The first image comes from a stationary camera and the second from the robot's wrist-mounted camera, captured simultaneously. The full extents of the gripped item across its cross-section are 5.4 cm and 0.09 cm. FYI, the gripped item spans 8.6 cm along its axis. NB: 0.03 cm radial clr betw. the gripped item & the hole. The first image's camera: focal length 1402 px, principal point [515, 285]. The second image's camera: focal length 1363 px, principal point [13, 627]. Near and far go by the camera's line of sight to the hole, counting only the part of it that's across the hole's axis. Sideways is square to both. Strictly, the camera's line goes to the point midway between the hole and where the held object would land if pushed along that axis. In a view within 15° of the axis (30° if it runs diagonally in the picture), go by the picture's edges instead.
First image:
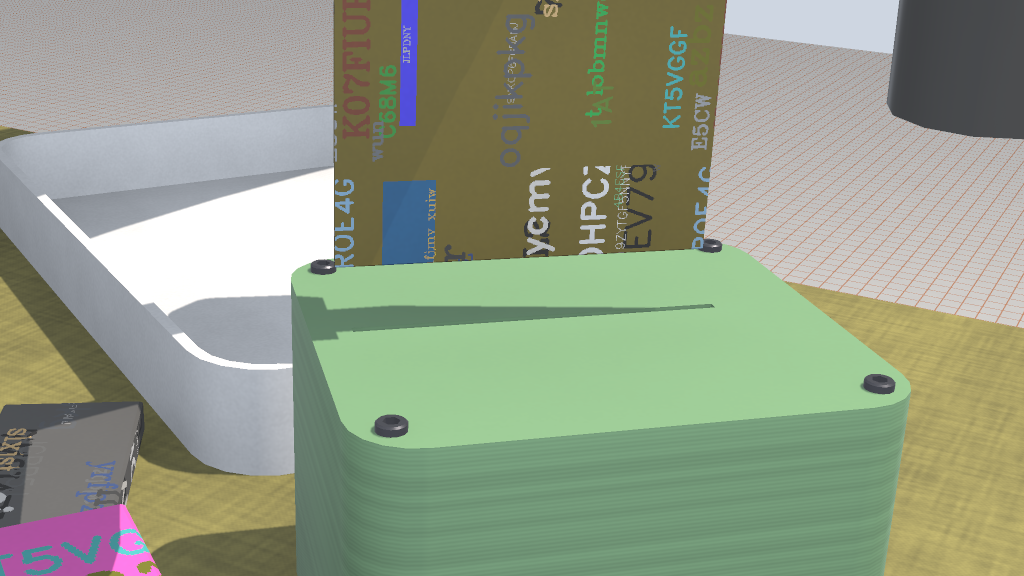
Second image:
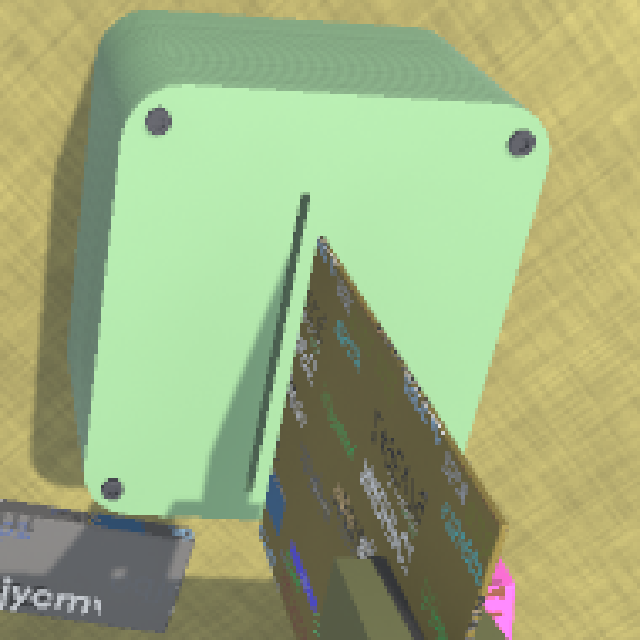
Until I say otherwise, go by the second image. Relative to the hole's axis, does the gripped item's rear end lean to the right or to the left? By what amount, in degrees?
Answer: 1 degree right
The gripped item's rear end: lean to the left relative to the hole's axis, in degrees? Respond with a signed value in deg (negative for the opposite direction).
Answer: -1
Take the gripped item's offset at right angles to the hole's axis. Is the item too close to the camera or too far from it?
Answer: Too far
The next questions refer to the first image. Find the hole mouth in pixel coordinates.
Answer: [539, 317]
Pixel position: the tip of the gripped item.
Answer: [524, 257]
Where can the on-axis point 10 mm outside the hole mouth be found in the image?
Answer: [542, 252]
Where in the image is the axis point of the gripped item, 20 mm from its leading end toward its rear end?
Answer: [531, 119]
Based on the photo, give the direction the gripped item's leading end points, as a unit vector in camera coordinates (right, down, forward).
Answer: [-0.04, 0.93, 0.36]
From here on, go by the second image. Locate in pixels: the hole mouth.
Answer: [275, 353]
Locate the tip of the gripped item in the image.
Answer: [288, 394]
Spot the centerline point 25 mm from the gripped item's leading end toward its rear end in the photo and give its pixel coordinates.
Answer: [322, 467]
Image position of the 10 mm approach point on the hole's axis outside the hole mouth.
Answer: [286, 378]
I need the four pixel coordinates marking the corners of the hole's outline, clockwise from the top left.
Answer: [300, 198], [309, 199], [253, 488], [245, 487]
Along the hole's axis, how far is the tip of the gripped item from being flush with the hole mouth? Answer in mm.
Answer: 9.7 mm
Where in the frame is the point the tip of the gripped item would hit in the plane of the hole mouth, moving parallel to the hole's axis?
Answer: [277, 368]
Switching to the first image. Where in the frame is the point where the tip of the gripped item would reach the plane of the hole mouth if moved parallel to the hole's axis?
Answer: [521, 321]
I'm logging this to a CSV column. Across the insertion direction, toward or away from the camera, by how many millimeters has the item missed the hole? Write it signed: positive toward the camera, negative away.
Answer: 1.8
